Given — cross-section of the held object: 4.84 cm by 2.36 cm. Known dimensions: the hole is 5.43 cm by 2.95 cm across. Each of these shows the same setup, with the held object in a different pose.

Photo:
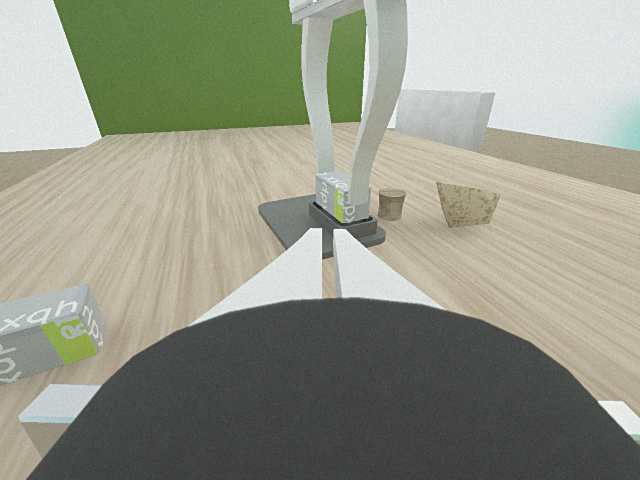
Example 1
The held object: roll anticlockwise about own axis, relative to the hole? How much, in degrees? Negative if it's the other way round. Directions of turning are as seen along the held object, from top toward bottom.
0.0

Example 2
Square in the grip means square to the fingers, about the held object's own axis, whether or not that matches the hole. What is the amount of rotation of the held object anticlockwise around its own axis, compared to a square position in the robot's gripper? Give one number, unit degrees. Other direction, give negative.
0.0

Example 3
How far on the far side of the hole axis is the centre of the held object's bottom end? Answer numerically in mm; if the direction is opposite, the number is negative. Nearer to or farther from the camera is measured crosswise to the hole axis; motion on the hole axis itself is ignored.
0.0

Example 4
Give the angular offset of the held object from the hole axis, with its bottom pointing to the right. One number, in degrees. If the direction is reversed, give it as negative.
0.0

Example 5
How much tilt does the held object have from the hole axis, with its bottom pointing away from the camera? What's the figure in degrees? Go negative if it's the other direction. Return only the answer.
0.0

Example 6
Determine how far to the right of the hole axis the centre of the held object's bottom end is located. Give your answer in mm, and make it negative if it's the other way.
0.0
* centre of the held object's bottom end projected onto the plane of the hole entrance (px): (340, 210)

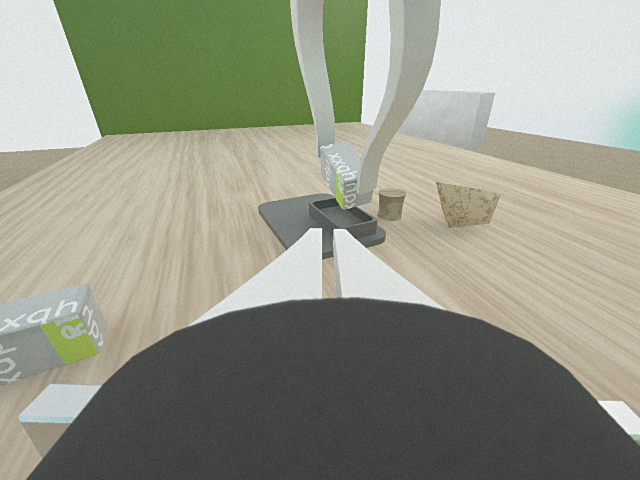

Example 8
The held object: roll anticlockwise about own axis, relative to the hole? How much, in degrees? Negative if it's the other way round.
-6.6

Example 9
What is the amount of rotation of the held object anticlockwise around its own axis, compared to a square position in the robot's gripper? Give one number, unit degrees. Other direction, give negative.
-10.7

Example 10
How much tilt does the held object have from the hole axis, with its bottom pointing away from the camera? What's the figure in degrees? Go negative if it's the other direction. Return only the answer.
19.2

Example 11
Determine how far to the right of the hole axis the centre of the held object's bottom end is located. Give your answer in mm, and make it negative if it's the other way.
2.7
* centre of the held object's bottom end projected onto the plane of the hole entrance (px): (344, 210)

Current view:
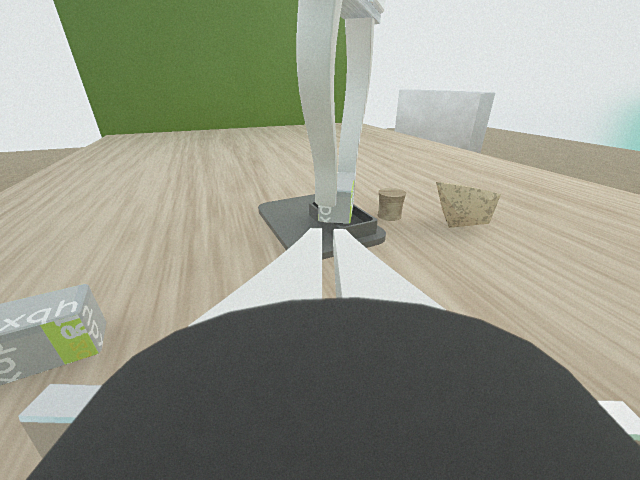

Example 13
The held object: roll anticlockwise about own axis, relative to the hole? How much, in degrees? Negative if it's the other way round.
-34.7

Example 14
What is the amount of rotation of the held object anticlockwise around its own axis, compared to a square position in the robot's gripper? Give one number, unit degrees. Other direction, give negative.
10.9

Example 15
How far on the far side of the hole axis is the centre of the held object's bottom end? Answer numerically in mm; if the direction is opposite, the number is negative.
-2.4

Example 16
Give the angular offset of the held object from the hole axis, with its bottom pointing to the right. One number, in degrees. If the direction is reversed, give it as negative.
-1.0

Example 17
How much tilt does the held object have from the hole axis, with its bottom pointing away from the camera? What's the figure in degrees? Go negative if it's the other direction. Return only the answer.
-0.3

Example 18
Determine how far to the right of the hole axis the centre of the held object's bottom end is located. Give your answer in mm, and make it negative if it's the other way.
-2.8
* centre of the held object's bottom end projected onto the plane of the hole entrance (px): (337, 211)

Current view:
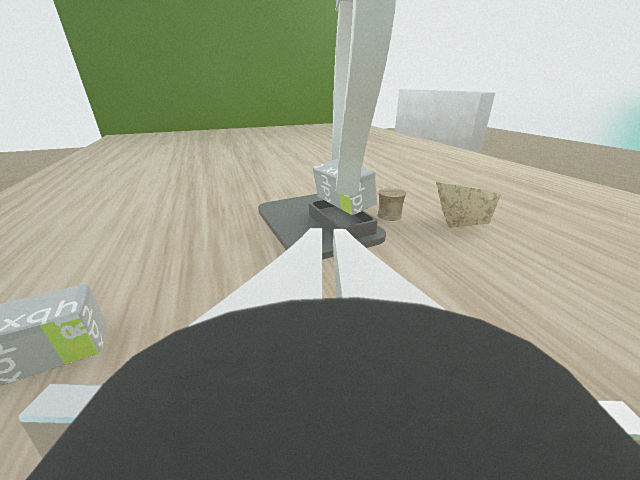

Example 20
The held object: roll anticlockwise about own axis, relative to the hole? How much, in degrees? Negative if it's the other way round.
5.7

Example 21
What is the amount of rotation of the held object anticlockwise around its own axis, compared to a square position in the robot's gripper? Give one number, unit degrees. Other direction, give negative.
28.6

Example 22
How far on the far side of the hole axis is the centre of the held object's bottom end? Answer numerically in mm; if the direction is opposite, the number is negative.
-6.1

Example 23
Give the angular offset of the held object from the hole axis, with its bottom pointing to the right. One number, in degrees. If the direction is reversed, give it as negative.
8.6

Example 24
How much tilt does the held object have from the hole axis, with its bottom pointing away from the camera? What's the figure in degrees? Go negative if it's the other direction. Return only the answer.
4.7

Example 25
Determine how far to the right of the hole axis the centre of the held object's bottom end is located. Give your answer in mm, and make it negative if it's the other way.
3.6
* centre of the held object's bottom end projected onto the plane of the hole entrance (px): (345, 213)

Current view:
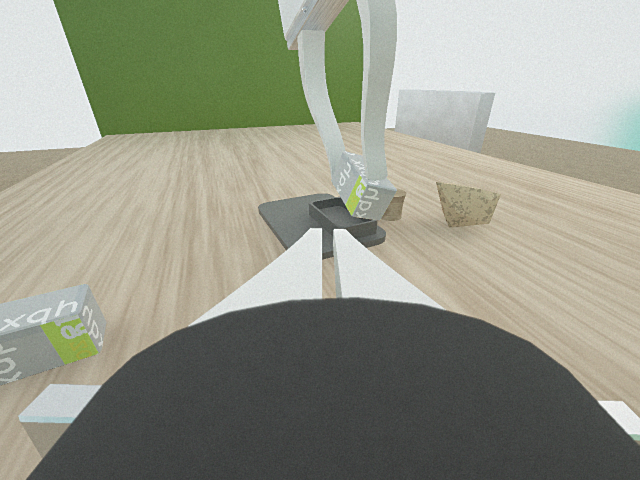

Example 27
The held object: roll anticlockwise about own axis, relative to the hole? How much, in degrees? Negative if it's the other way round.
-7.8

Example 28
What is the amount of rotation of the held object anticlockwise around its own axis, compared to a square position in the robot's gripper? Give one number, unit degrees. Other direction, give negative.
0.9

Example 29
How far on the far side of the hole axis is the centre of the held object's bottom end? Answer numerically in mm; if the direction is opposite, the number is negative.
-16.4

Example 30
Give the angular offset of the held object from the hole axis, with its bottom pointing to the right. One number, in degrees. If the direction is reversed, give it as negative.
-20.9

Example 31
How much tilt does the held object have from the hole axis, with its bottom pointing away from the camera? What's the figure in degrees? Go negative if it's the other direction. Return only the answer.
5.6

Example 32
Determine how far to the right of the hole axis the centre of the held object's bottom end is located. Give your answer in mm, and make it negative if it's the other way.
9.7
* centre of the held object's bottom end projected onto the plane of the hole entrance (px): (352, 219)

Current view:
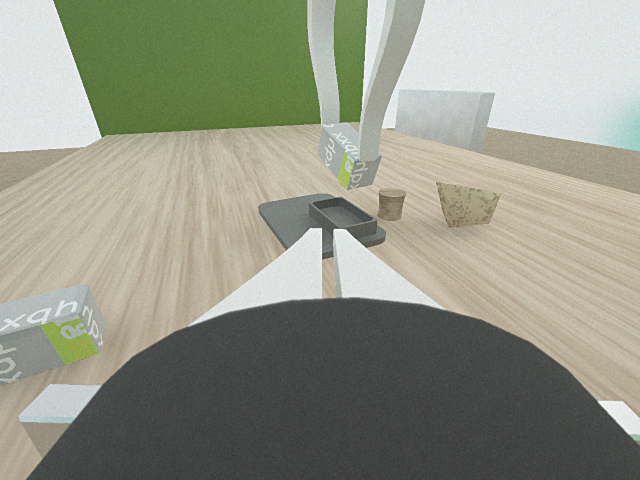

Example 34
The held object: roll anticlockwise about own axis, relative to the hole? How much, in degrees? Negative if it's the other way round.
3.1

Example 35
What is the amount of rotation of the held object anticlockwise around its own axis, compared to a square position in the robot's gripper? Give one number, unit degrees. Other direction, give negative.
3.1

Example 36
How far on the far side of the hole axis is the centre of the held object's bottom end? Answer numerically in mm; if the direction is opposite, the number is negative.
5.6

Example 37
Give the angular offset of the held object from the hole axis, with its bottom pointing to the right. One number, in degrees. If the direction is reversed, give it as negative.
-10.3

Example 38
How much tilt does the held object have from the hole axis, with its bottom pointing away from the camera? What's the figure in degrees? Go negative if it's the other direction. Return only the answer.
17.9

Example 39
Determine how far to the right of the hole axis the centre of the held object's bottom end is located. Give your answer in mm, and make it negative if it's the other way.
1.3
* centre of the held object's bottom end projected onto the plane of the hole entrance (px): (342, 207)
